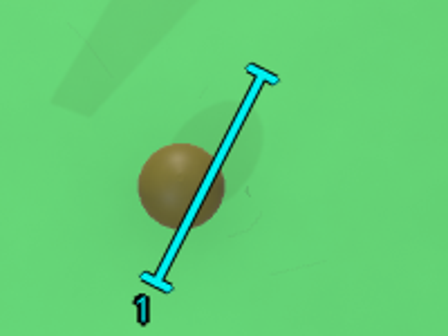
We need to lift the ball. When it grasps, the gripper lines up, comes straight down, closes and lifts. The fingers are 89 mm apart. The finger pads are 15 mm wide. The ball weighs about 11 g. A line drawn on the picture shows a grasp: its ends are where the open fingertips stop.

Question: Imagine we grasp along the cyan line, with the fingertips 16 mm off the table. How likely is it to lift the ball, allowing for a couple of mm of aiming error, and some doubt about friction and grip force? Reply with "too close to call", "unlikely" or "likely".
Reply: likely
